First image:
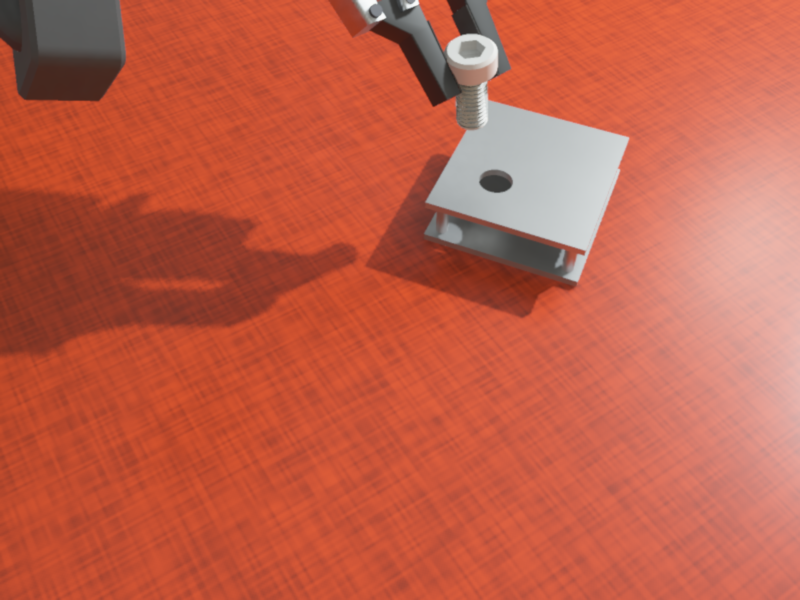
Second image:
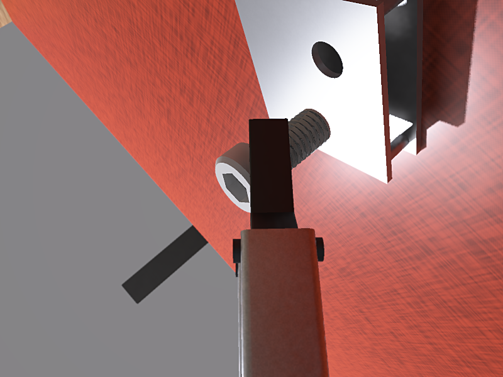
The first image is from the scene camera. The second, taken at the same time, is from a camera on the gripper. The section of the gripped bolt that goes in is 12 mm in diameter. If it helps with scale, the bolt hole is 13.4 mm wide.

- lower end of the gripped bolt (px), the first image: (471, 120)
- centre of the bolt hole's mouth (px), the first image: (495, 181)
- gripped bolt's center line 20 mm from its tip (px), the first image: (471, 78)
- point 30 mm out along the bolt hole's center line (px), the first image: (504, 120)
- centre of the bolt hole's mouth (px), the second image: (327, 60)
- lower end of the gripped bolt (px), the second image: (315, 124)
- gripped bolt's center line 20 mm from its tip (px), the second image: (269, 161)
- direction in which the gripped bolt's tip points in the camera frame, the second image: [0.71, -0.56, 0.42]
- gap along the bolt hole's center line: 21.4 mm
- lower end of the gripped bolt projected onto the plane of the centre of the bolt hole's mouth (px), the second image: (362, 85)
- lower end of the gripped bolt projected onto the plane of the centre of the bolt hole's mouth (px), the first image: (467, 163)

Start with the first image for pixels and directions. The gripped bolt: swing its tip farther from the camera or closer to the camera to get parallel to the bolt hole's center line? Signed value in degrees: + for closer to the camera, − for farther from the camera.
+5

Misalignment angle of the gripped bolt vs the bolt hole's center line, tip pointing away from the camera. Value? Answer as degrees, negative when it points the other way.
+5

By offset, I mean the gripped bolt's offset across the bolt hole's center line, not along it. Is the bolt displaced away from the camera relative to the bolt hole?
Yes

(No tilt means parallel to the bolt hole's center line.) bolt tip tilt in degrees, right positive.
5

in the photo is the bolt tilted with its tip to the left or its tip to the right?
right

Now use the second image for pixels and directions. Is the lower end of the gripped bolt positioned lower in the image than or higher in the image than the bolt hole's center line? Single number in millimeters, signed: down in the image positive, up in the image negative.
+13.4

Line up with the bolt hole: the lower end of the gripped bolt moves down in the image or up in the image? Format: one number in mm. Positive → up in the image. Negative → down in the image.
+13.4

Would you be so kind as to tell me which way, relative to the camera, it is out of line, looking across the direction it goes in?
Toward the camera
